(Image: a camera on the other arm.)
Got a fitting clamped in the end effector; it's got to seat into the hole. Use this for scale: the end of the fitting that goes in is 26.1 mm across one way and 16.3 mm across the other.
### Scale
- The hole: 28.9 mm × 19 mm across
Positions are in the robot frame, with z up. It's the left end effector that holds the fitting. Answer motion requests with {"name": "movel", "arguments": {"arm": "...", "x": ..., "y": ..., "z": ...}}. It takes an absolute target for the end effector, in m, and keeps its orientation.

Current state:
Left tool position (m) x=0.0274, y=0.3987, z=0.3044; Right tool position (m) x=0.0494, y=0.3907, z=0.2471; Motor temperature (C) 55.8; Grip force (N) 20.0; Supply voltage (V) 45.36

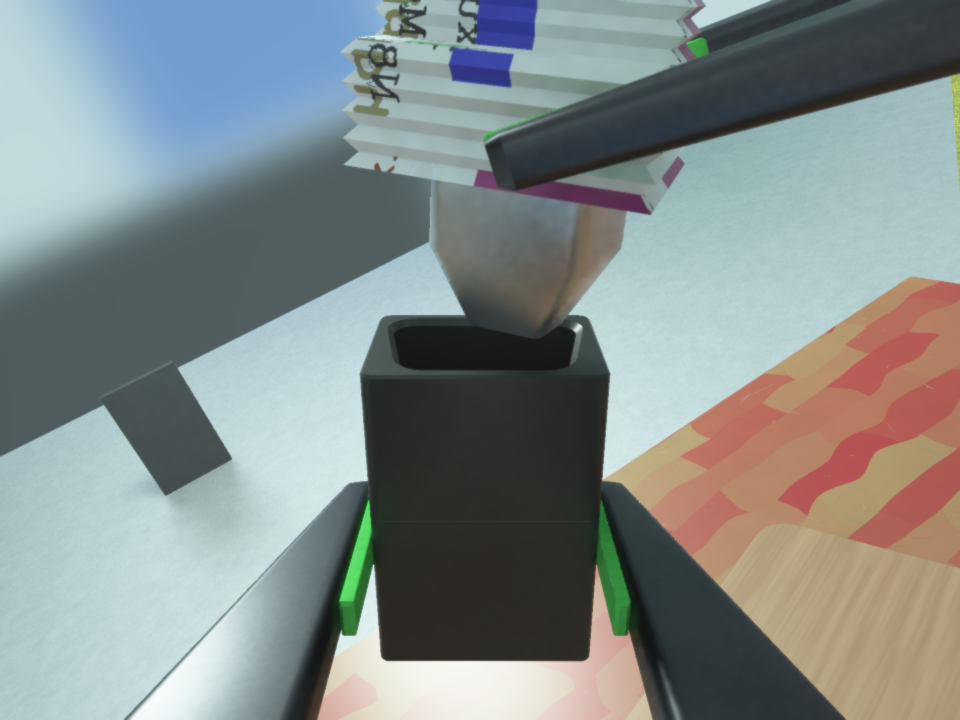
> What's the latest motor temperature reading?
55.8 C
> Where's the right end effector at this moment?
x=0.0494, y=0.3907, z=0.2471
